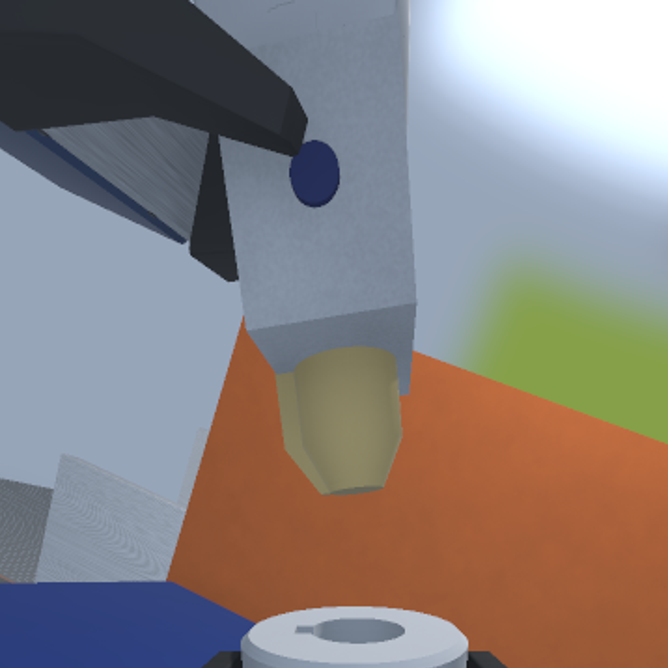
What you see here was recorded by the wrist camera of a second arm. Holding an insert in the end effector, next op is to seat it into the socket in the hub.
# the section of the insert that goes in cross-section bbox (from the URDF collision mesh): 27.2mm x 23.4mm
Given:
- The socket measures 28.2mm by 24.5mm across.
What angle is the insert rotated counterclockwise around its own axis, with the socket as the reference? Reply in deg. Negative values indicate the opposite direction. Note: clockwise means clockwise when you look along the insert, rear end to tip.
-5
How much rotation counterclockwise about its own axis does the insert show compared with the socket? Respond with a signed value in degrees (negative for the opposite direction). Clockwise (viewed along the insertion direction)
-5
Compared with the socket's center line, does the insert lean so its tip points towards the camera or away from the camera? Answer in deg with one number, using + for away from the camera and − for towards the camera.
-6
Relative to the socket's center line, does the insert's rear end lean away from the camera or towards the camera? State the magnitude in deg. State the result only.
6° away
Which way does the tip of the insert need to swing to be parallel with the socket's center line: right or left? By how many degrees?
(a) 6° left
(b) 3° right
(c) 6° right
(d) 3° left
a
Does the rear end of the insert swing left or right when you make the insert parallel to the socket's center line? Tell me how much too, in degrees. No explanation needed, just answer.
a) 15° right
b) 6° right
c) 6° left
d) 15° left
b
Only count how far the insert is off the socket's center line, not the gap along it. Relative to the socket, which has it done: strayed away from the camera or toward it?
away
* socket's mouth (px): (357, 629)
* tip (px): (356, 490)
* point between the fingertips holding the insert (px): (346, 215)
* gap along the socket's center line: 33.4 mm
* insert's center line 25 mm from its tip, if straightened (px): (357, 369)
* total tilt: 9°
